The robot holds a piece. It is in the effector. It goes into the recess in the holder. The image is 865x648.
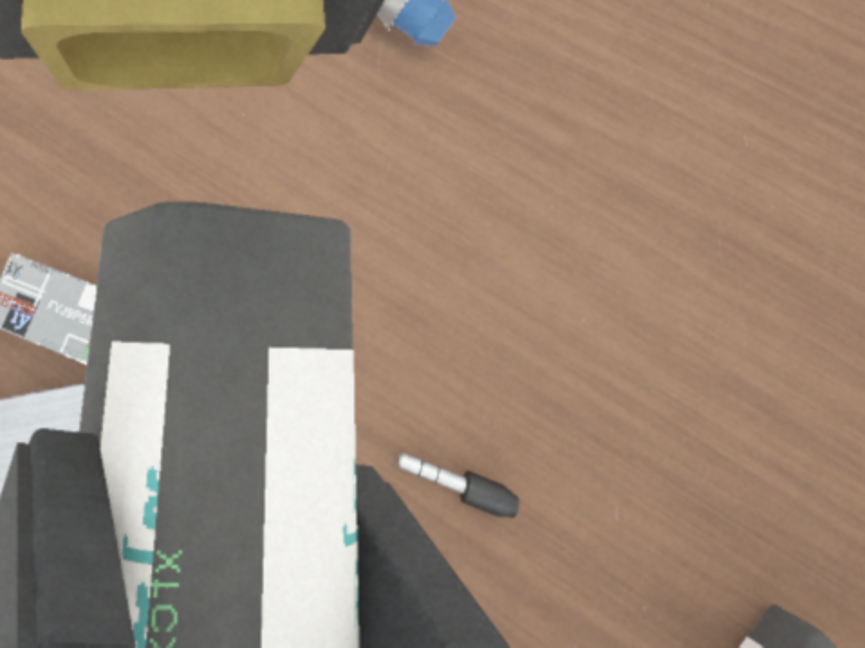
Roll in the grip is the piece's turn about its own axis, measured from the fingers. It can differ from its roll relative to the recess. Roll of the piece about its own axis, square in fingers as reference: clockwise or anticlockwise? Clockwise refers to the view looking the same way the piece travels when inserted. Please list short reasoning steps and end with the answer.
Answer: Across its tip, its midline runs from (131, 212) to (305, 232)
Square in the fingers, that would run from (129, 213) to (309, 231)
So it's rolled about 4° clockwise
=> clockwise
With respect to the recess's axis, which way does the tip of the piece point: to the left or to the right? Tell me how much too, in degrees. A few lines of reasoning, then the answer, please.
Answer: Tip at (223, 222)
50 mm back along its center line: (202, 607)
If it were straight, that would be at (232, 591)
The difference has a component of 30.5 px to the left
At about 7.29 px/mm, that's 30.5 / 7.29 = 4.2 mm
Its rear end leans asin(4.2 / 50) = 5° that way, so its tip points to the right
=> right, 5°
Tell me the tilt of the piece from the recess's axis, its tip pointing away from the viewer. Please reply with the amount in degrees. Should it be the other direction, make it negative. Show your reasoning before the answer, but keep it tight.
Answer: If it were straight, the piece would be seen about 88° from end-on
It's seen about 82° from end-on
Its rear end leans 88 - 82 = 6° toward the viewer, so its tip points away from the viewer
=> +6
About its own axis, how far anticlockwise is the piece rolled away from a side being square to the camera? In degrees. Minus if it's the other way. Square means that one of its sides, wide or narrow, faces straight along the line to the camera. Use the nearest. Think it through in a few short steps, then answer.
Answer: Across its tip, its midline runs from (131, 212) to (305, 232)
Square to the camera, that would run from (126, 218) to (319, 226)
So it's rolled about 25° clockwise
=> -25
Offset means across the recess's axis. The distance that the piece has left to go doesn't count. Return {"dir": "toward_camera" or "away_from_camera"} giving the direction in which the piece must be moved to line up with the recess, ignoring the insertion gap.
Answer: {"dir": "toward_camera"}
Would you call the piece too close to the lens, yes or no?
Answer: No
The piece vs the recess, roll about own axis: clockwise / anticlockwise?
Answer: clockwise
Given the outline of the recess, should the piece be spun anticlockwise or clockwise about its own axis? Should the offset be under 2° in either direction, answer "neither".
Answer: anticlockwise
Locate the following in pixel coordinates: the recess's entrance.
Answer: (176, 61)
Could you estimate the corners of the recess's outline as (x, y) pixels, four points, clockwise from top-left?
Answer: (48, 32), (300, 30), (271, 82), (80, 86)
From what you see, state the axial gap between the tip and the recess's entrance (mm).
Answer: 26.4 mm
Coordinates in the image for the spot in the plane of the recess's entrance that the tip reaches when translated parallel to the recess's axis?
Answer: (219, 65)
